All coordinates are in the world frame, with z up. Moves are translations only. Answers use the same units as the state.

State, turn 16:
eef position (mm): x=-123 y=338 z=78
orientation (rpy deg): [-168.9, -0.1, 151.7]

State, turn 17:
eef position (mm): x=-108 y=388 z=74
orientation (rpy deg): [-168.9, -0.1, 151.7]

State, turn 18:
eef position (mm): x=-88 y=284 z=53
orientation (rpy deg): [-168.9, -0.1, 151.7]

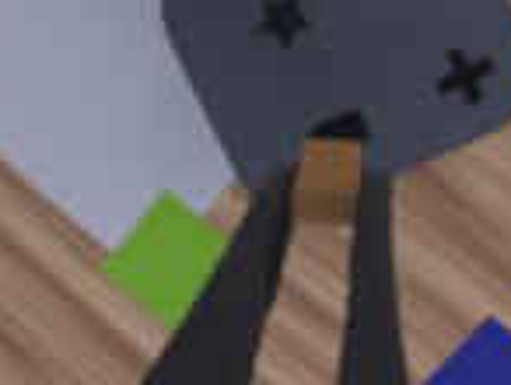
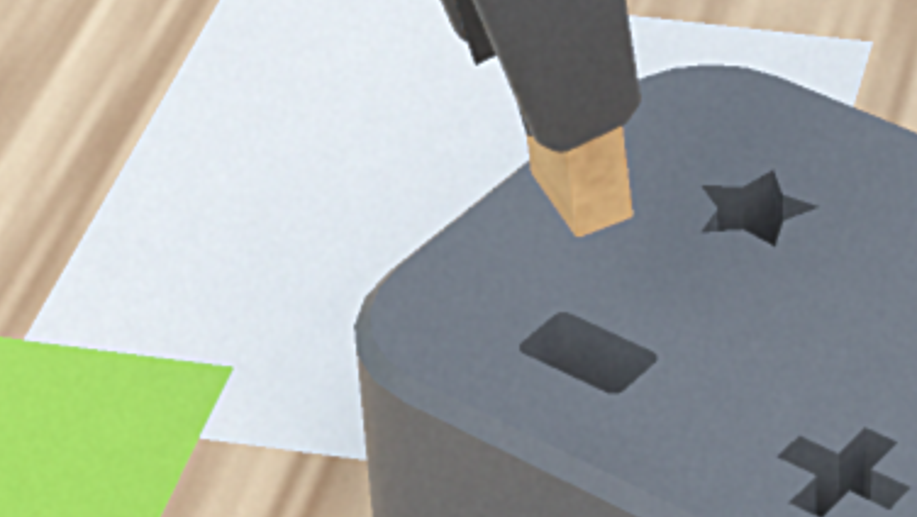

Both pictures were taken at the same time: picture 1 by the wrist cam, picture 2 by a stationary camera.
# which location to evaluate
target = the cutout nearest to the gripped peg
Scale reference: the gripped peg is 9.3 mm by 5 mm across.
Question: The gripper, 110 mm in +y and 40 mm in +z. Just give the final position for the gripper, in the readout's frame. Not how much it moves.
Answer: x=-88 y=394 z=93
